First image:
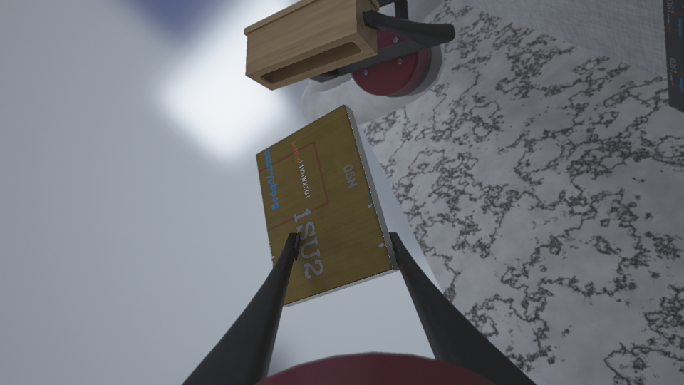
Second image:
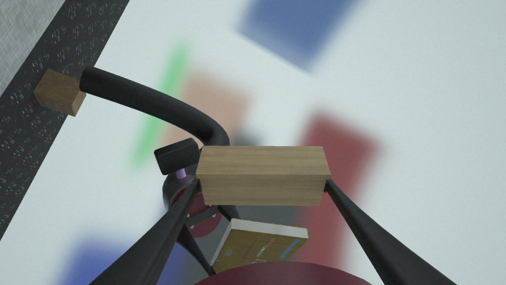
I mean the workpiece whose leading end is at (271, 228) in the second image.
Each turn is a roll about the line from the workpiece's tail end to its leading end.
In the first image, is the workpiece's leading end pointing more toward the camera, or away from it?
away
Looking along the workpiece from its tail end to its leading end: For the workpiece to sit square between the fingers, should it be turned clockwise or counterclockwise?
clockwise
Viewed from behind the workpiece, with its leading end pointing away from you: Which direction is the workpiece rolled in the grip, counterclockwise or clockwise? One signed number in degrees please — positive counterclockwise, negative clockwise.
32
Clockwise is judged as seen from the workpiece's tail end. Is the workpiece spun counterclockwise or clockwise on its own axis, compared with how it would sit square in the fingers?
counterclockwise
